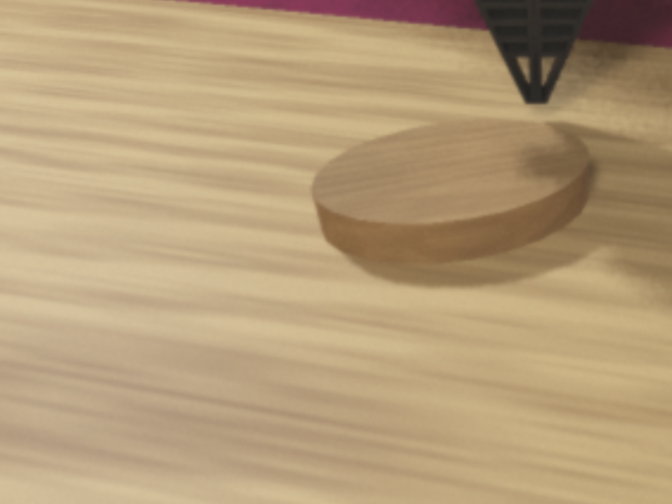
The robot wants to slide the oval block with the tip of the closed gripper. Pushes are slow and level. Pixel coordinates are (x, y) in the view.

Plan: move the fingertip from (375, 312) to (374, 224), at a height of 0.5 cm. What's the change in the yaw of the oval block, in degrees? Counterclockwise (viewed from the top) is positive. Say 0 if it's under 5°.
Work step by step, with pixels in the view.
In the view, it goes mostly up.
The center of mass is at (455, 187). Projected to the push's height, it's at (456, 193).
The push's line passes left of the center of mass.
Pushing up, left of the center of mass, turns it clockwise.
Answer: -16
